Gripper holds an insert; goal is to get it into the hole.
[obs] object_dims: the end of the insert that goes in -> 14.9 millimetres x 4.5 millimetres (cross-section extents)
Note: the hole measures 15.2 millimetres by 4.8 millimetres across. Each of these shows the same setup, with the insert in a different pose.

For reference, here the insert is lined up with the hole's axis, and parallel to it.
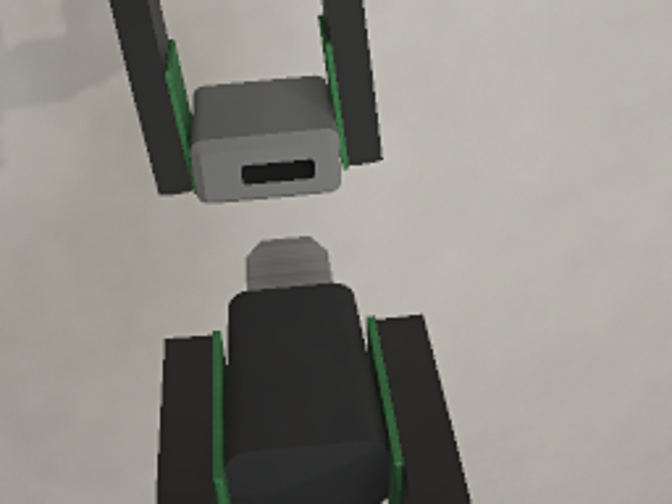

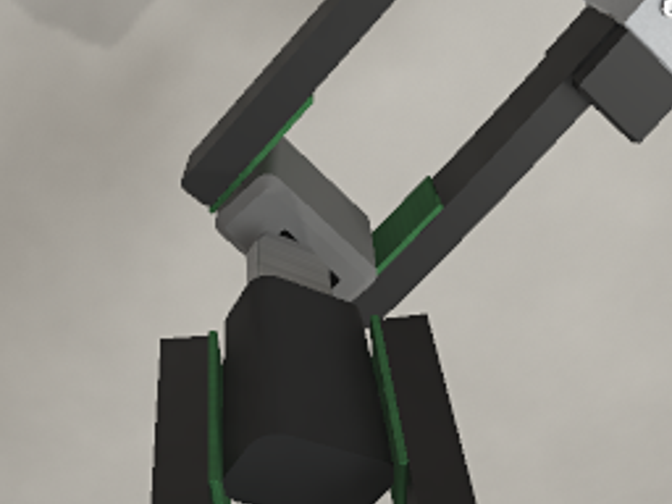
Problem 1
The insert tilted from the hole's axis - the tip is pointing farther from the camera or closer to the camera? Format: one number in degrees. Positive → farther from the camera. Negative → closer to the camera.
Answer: -11.6
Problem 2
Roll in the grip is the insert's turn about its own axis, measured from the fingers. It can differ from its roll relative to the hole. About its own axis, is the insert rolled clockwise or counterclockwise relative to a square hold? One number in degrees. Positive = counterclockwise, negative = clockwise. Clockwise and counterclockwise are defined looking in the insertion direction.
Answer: -31.7
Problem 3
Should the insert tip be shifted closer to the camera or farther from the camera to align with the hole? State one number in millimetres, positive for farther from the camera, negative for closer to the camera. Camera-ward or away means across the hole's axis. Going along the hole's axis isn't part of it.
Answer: 4.2
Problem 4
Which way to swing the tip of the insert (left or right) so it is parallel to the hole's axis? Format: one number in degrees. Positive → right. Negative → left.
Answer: 5.5
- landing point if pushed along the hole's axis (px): (285, 241)
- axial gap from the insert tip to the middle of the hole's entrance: 1.1 mm

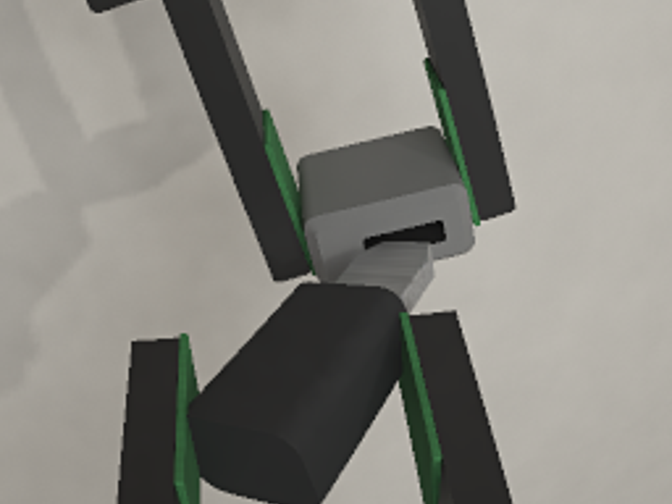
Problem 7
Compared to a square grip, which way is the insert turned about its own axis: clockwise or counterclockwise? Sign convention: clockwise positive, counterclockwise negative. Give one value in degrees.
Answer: -15.5
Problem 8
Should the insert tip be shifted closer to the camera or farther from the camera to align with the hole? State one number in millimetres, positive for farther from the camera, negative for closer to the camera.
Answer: 0.0
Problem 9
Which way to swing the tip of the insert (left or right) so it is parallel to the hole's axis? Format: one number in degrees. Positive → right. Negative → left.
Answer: -33.2
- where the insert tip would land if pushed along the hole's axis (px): (405, 239)
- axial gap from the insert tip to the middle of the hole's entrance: 2.8 mm

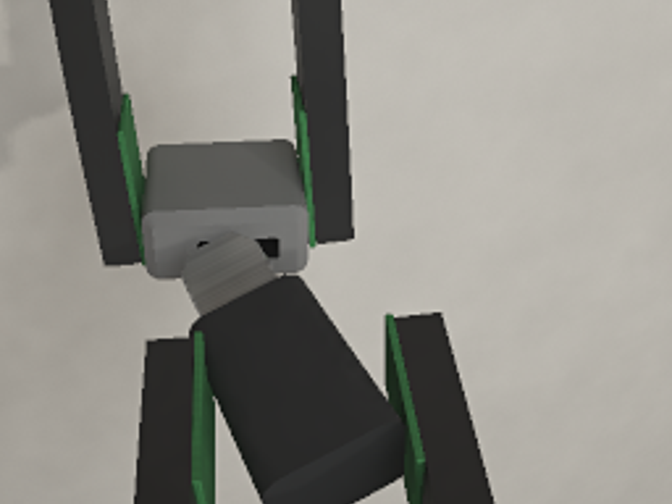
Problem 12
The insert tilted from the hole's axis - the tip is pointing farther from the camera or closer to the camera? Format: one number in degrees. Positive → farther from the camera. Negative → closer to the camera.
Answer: -3.9
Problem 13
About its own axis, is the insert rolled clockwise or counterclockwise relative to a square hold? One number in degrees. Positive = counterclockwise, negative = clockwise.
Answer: 12.2
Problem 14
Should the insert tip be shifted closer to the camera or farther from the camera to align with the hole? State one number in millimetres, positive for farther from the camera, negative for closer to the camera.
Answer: 2.3
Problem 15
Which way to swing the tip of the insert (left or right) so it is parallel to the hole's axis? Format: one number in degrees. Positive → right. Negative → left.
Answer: 17.8
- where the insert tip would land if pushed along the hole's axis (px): (211, 241)
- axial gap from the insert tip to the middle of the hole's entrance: 1.8 mm

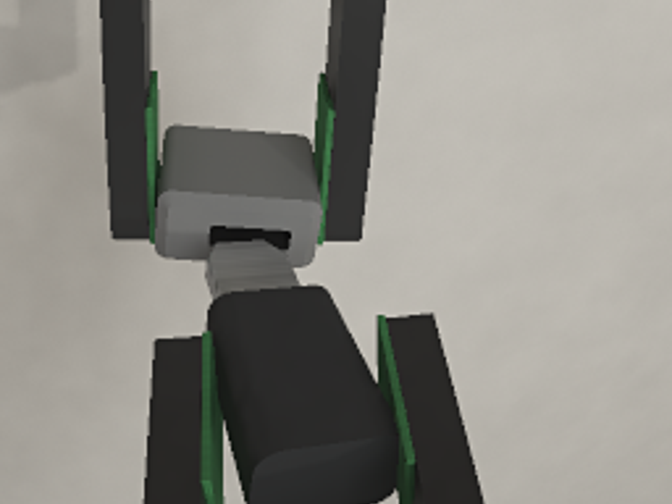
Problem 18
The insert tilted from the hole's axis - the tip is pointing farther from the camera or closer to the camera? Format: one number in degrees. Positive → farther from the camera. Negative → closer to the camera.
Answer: -0.6
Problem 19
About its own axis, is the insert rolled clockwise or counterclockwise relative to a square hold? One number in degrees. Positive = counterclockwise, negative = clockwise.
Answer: -11.0
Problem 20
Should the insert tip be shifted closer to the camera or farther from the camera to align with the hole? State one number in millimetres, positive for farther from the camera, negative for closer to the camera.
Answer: 0.3
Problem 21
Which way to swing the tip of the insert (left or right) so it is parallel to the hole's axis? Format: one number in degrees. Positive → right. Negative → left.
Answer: 11.8
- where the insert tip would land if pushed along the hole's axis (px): (239, 237)
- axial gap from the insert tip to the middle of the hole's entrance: 3.1 mm

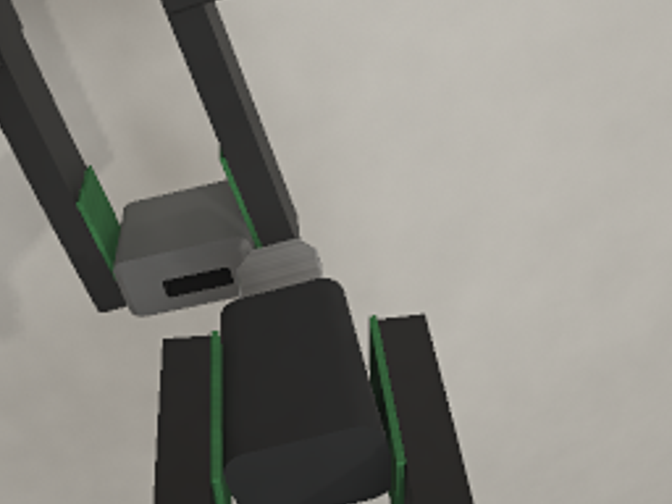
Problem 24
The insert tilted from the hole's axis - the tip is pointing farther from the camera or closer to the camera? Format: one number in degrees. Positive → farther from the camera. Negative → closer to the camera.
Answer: 0.6
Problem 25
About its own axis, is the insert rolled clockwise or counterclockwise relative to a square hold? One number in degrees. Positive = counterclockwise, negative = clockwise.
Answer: 9.9
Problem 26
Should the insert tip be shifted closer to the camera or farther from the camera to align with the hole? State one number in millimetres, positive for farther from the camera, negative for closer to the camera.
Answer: 22.3
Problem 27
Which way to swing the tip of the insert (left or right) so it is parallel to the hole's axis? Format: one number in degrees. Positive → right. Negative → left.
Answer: 2.5
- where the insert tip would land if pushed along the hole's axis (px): (272, 194)
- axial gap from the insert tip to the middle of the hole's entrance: 19.1 mm

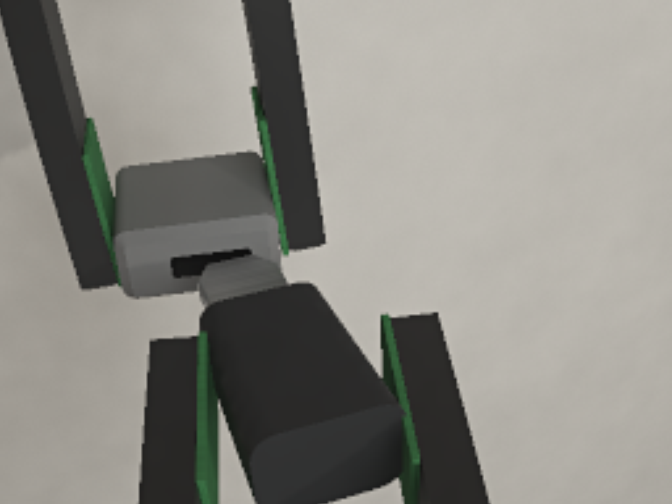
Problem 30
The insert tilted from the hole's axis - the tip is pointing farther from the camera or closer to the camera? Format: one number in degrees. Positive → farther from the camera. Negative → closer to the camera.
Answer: 4.2
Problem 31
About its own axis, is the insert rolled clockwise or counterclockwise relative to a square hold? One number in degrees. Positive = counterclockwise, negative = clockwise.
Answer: -0.2
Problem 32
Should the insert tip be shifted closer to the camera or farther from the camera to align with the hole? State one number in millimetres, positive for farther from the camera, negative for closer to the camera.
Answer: -0.5
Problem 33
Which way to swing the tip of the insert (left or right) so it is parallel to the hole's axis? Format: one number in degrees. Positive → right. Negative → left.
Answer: 9.6
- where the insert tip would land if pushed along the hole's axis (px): (230, 262)
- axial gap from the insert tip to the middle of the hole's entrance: 1.0 mm

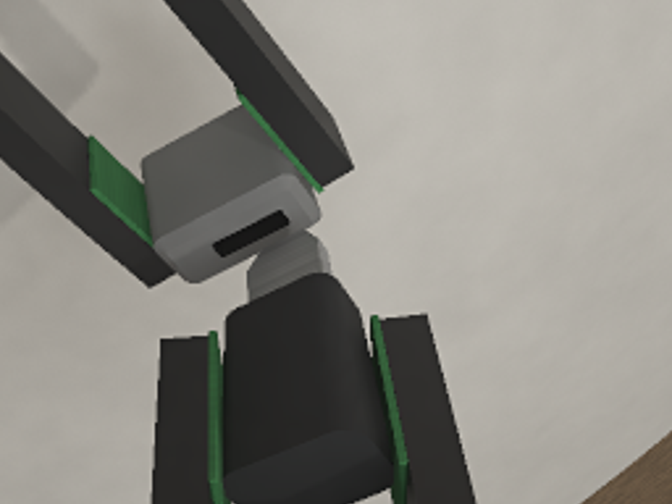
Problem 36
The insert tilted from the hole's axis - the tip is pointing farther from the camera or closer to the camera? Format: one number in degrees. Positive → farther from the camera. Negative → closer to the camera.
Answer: 11.0
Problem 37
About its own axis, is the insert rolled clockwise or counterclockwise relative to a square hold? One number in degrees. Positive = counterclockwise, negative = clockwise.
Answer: 25.5
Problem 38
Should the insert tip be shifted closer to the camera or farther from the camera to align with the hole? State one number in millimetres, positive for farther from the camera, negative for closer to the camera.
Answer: 0.5
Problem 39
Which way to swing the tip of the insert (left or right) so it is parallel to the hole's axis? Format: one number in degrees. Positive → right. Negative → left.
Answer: -7.2
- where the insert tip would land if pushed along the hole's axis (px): (279, 223)
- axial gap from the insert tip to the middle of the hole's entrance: 5.4 mm
